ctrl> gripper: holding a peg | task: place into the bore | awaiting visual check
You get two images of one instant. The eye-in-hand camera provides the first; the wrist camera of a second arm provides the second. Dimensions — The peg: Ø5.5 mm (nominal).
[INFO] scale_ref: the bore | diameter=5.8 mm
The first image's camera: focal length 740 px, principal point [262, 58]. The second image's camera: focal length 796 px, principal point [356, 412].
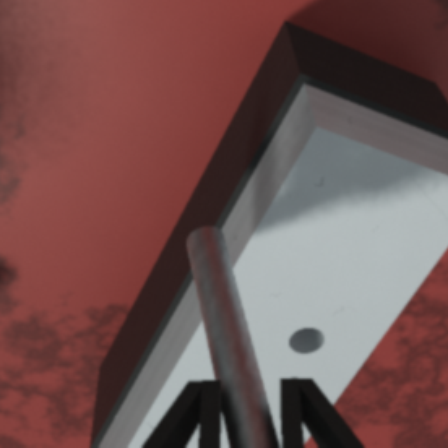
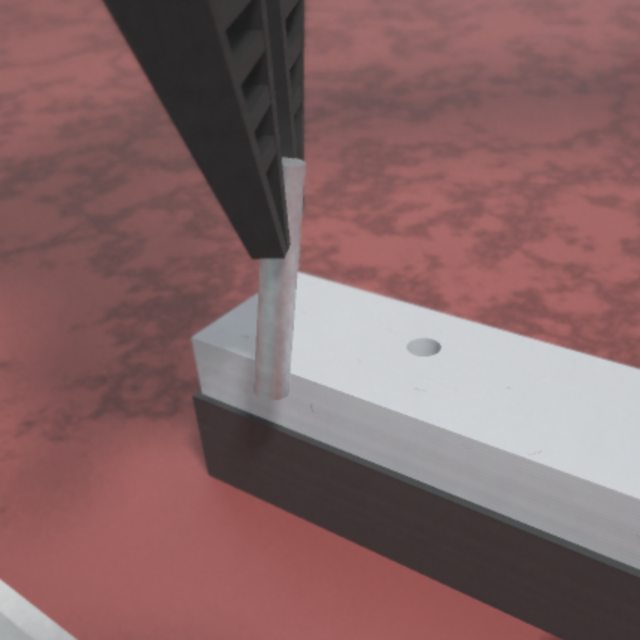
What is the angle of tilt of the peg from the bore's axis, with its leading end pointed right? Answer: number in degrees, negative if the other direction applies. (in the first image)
-8
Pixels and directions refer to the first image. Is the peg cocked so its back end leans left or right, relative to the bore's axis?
Right
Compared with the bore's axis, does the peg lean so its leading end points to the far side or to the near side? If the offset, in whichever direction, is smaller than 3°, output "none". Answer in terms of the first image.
Near side
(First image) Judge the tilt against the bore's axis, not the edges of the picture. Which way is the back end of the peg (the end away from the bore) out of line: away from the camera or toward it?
Away from the camera
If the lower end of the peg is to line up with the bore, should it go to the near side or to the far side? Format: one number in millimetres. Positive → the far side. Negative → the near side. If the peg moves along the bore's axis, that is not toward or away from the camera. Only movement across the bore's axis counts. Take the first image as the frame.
24
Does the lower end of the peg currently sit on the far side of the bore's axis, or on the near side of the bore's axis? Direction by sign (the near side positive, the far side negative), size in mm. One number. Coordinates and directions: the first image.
24
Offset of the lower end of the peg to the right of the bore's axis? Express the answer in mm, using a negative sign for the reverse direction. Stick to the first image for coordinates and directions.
-13
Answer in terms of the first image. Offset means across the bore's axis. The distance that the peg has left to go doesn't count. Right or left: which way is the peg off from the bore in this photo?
It's off to the left.
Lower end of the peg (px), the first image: [205, 239]
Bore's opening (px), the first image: [306, 340]
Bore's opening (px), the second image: [423, 347]
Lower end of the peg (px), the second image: [271, 391]
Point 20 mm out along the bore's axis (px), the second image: [425, 235]
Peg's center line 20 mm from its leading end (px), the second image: [278, 268]
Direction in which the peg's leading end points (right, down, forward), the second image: [-0.10, 0.86, 0.49]
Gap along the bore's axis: 1 mm
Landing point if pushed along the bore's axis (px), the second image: [271, 395]
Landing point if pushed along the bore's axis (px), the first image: [205, 236]
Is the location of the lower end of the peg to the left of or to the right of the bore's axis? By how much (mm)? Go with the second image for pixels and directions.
25 mm left
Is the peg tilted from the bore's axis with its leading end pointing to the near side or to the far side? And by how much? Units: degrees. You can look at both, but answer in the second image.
7° to the near side
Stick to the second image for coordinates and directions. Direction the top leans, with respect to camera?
Away from the camera.
